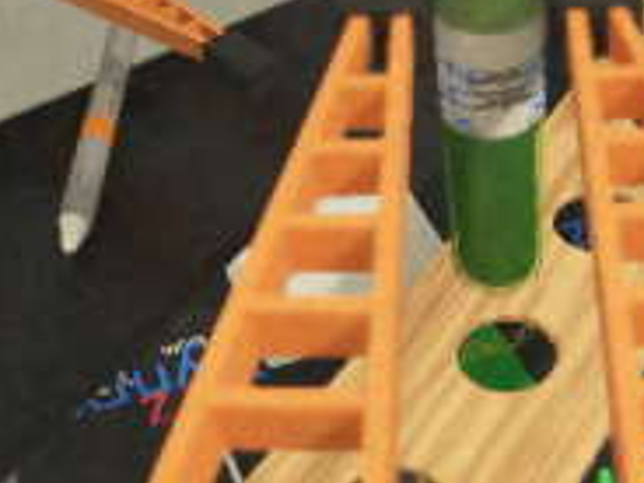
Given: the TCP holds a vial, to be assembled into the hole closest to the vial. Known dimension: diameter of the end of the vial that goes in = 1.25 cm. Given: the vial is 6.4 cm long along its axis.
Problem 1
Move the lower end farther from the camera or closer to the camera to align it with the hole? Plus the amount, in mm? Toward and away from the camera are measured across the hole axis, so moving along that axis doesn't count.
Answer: 4.0 mm farther

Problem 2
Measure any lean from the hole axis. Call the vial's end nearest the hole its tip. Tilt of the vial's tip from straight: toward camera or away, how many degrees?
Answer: Away, 3°

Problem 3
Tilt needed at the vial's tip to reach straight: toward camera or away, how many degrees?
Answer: Toward, 3°

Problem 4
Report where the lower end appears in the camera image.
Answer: (498, 264)

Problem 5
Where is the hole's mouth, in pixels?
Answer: (506, 350)

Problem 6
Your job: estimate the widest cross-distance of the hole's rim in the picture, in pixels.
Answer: 101

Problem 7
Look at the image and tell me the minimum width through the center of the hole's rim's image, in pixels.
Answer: 77

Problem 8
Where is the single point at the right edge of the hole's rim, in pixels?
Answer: (557, 349)

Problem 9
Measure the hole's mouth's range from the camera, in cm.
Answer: 18.3 cm

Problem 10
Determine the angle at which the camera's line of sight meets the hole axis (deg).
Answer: 38

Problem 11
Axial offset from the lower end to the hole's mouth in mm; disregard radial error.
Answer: 25.1 mm

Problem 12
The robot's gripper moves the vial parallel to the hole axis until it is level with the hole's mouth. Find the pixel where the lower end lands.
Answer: (498, 369)

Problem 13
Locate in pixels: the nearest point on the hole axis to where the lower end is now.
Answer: (506, 243)
